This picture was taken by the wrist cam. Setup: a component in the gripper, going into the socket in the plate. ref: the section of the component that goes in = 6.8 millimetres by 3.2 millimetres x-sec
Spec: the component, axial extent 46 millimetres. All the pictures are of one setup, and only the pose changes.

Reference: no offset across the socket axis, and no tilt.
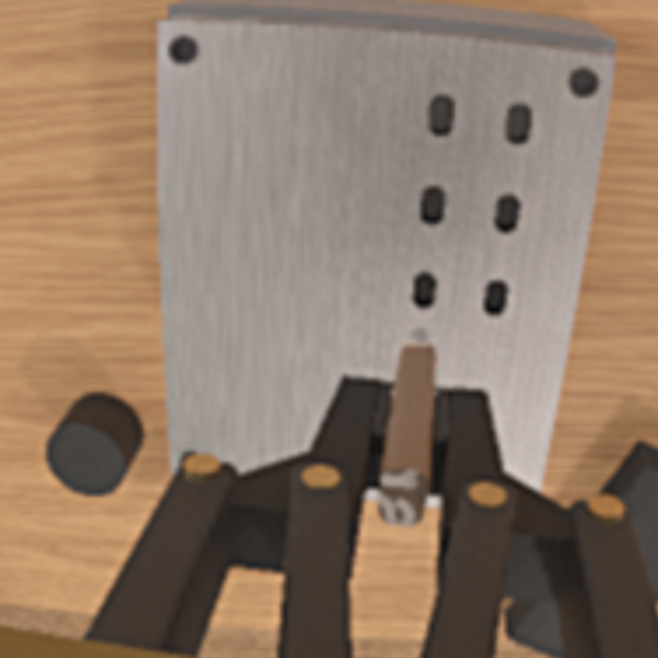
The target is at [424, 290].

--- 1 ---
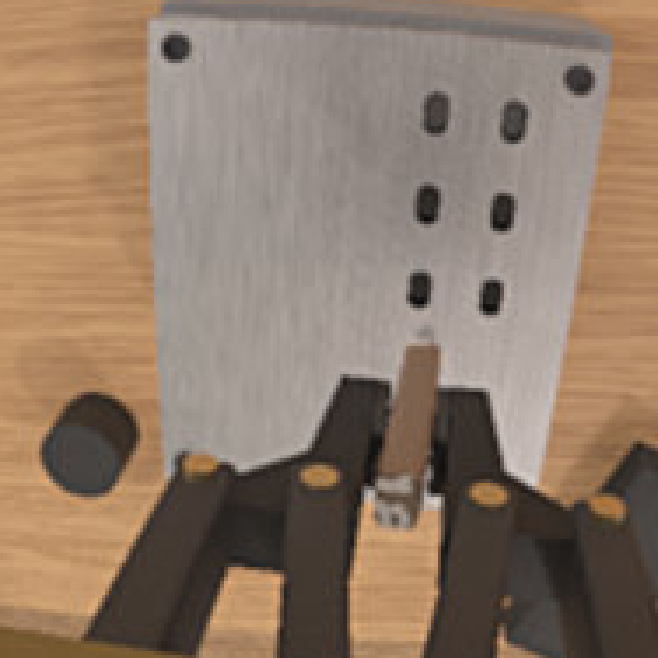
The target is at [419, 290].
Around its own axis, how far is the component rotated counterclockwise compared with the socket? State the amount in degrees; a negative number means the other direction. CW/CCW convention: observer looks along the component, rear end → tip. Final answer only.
0.0
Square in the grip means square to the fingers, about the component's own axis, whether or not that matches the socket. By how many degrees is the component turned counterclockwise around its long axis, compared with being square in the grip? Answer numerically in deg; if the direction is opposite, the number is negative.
0.0
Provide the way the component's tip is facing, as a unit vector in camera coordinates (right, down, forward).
[0.13, -0.54, 0.83]

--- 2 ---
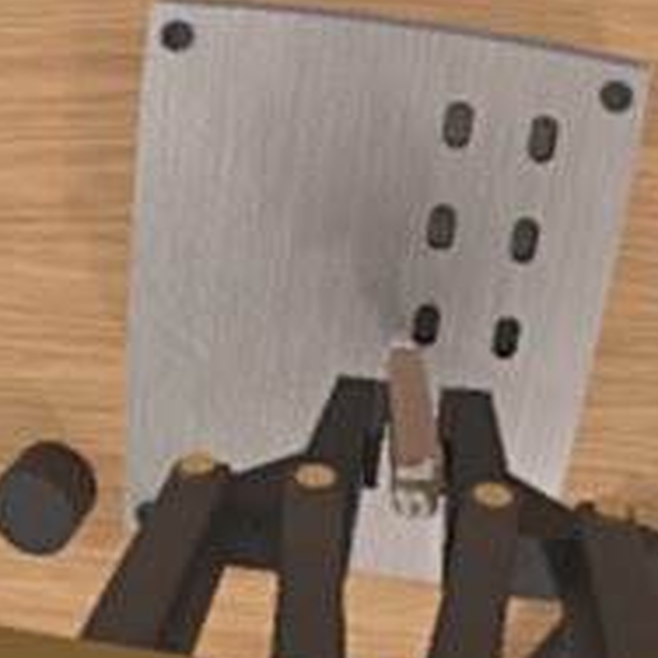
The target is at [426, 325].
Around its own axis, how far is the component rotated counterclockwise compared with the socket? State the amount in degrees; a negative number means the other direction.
3.2
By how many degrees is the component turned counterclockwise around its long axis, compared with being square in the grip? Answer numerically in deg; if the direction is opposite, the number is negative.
-0.2
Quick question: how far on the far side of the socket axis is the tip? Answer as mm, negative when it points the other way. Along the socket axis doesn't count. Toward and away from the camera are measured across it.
4
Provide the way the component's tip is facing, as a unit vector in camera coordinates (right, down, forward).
[-0.03, -0.48, 0.87]
